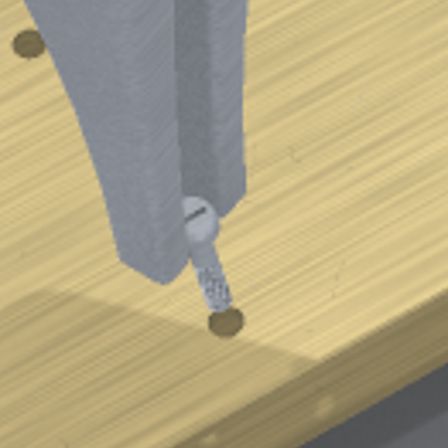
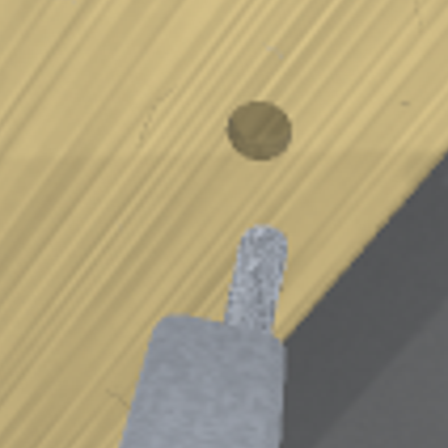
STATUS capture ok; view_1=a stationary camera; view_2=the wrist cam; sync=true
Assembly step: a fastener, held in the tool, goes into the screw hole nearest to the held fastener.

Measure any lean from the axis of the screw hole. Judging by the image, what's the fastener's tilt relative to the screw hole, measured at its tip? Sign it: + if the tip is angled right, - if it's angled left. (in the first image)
4°
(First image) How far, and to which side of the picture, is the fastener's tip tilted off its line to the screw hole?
4° to the right
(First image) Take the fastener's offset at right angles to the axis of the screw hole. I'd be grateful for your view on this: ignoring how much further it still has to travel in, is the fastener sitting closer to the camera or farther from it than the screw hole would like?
closer
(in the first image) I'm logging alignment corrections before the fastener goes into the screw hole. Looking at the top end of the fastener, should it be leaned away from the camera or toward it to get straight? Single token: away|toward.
away
